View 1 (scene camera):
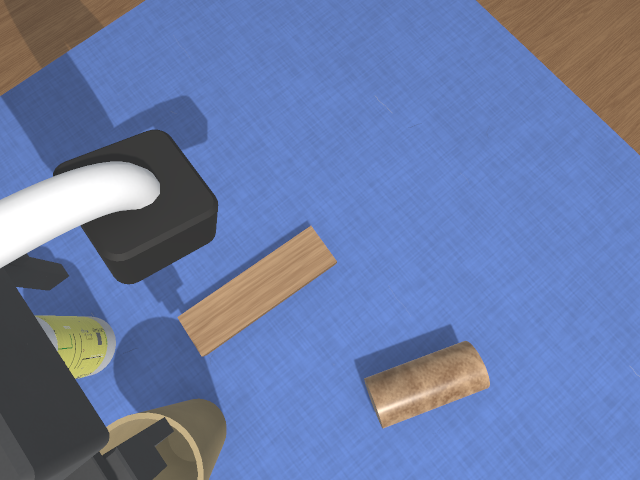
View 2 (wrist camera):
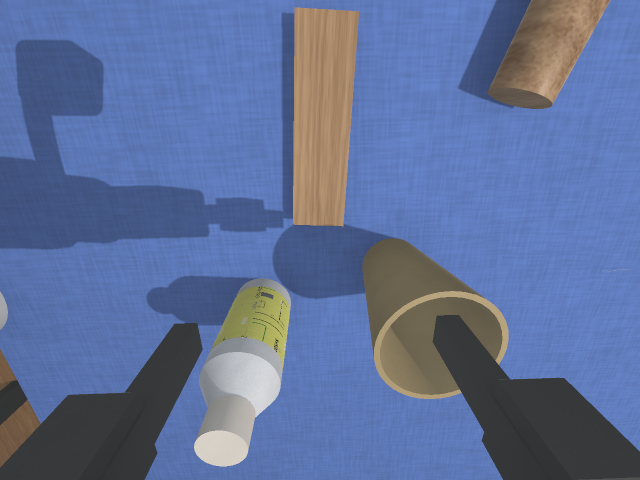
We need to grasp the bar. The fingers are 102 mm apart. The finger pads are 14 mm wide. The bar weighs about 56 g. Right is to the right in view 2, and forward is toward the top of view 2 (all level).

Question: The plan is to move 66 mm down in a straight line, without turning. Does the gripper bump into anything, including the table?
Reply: Yes.
